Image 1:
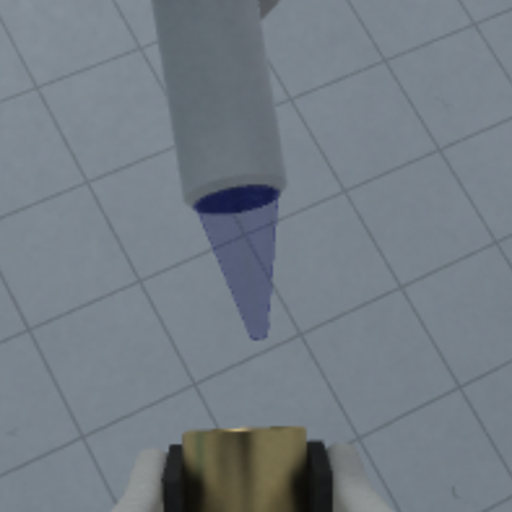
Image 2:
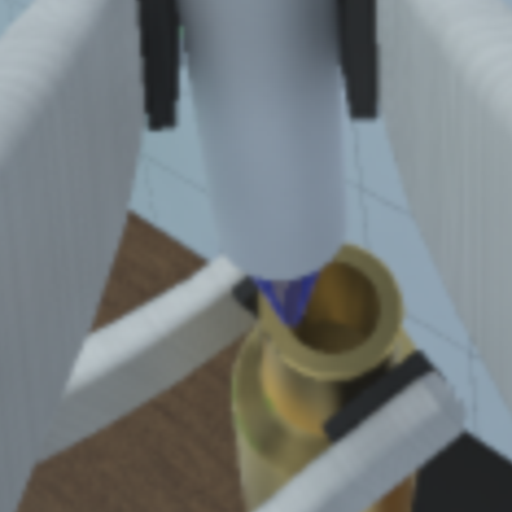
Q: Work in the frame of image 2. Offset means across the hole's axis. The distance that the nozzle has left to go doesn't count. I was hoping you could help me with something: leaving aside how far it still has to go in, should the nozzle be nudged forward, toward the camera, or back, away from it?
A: back
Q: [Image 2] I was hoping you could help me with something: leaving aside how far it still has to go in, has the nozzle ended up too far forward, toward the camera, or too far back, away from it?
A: forward
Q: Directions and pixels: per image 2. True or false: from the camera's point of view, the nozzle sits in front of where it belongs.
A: True
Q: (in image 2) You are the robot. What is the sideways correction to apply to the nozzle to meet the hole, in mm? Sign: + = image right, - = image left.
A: +5 mm
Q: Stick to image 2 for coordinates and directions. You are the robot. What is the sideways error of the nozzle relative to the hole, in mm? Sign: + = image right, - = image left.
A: -5 mm
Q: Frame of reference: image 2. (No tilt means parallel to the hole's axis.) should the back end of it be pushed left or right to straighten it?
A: right
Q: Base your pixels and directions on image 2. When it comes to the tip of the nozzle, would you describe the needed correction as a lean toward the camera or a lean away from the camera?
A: Away
